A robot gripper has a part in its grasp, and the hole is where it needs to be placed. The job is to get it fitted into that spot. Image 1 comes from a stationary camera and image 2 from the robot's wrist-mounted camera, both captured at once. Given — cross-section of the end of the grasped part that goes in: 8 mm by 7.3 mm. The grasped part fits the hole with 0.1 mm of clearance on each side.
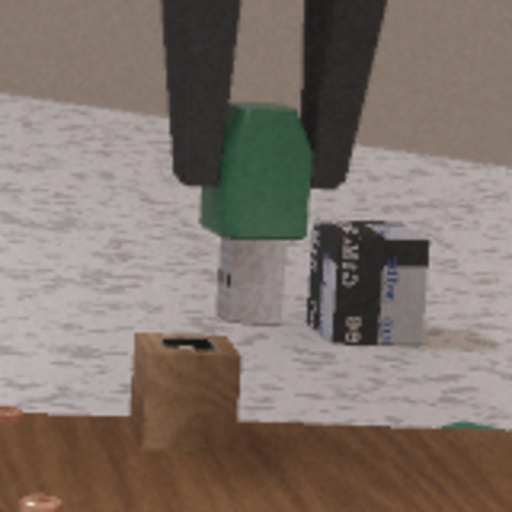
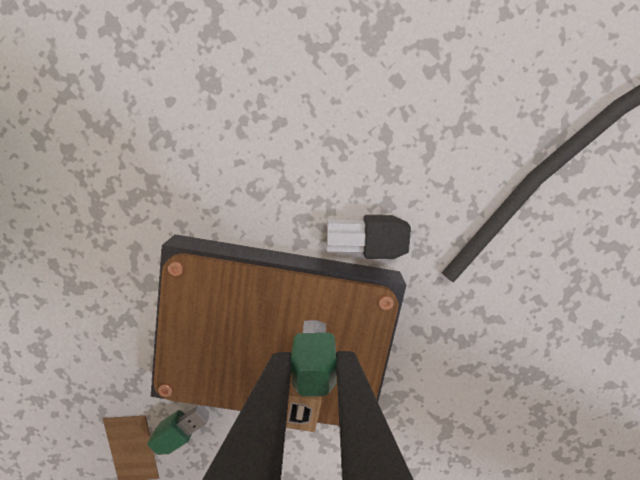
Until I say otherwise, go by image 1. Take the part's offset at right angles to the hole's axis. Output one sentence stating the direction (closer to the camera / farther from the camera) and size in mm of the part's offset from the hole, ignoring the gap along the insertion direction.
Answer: The part is 42 mm closer to the camera.

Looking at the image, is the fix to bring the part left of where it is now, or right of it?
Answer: The fix is to bring it left.

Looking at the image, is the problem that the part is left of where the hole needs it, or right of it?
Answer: It's right of it.

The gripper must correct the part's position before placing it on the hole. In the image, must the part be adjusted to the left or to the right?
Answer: To the left
